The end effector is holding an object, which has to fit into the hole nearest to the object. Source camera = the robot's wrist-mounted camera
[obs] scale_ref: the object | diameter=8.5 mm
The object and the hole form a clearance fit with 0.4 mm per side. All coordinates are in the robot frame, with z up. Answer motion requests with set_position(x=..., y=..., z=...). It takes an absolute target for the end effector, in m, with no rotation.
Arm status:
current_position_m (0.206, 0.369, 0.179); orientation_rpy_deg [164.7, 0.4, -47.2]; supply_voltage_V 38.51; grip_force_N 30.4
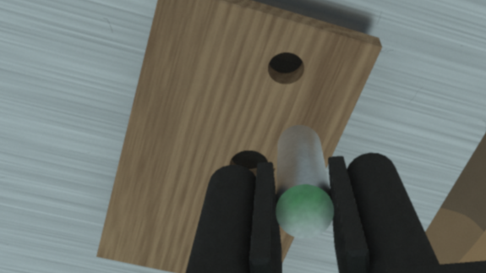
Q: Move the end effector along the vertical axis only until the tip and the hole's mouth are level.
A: set_position(x=0.206, y=0.369, z=0.139)
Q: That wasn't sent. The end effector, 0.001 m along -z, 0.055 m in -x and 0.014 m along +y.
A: set_position(x=0.151, y=0.383, z=0.178)
